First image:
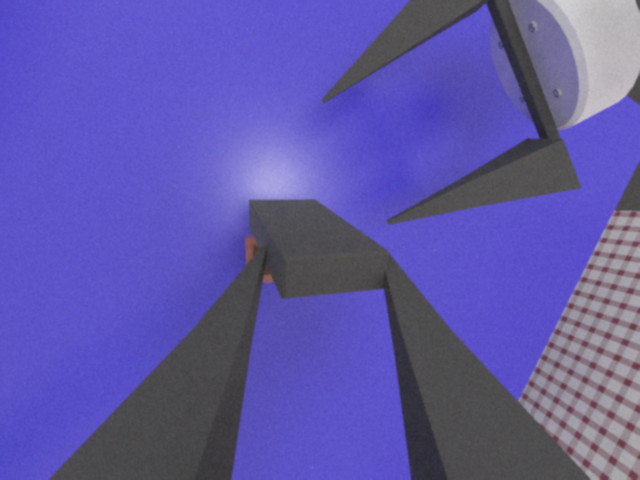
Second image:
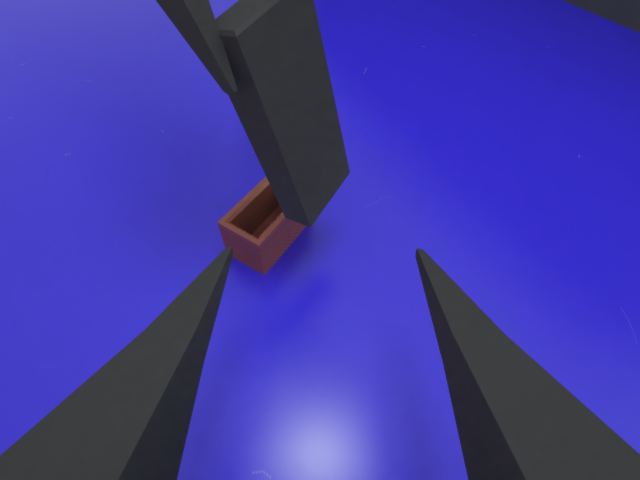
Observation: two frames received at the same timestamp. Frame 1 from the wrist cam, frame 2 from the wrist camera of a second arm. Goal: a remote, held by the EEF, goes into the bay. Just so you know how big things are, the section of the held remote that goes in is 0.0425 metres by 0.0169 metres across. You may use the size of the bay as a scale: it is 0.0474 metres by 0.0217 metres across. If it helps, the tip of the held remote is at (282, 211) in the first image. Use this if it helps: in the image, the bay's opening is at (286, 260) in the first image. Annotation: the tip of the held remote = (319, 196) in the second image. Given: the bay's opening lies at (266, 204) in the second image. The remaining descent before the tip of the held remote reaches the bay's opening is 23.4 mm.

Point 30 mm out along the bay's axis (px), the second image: (262, 168)
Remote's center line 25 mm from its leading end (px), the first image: (291, 222)
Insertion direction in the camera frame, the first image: [-0.18, -0.11, 0.98]

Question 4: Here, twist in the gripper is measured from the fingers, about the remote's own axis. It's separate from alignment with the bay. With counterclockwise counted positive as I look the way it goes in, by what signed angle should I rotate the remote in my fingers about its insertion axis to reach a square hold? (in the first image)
3°

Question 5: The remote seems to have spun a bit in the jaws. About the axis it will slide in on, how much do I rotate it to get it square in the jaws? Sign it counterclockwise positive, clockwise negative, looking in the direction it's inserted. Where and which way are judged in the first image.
3°

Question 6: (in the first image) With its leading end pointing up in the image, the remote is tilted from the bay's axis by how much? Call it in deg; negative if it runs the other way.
12

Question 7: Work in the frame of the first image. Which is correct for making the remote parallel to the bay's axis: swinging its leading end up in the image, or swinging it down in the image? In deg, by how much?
12° down
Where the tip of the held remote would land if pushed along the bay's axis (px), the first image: (279, 210)
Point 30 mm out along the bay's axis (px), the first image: (290, 268)

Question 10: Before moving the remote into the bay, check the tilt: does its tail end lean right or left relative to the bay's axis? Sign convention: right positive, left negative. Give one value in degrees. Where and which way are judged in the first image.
8

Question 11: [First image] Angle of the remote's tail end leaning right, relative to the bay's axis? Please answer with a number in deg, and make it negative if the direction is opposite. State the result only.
8
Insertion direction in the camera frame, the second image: [-0.03, 0.60, 0.80]

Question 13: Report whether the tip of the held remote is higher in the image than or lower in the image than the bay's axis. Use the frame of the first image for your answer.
Higher

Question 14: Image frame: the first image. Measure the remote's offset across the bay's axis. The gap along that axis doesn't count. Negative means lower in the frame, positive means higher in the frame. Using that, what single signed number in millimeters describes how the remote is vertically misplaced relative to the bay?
+35.3 mm
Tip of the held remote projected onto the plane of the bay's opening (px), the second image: (317, 222)
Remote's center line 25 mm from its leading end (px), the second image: (308, 163)

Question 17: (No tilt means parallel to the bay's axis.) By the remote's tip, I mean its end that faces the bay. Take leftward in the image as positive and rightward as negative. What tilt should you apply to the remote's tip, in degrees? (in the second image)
14°

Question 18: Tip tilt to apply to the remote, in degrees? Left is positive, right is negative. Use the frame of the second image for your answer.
+14°
